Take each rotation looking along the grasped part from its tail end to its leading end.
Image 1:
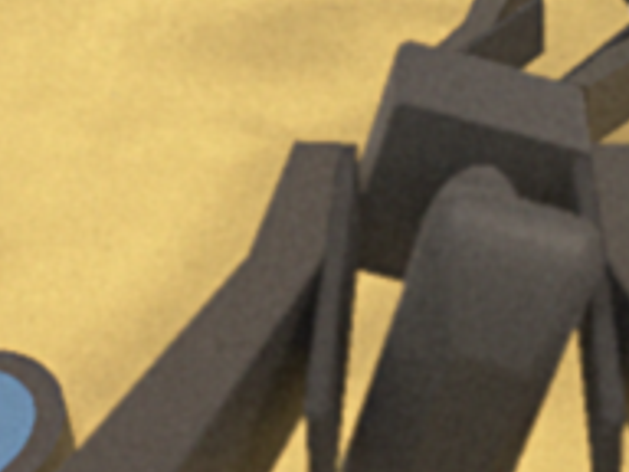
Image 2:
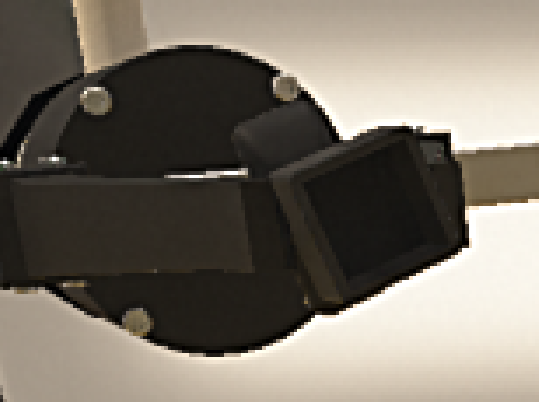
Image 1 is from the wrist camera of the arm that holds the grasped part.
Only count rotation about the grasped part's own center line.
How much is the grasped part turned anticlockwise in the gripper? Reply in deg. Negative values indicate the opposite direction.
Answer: -17

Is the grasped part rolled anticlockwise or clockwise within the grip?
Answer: clockwise

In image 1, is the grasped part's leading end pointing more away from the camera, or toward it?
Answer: away
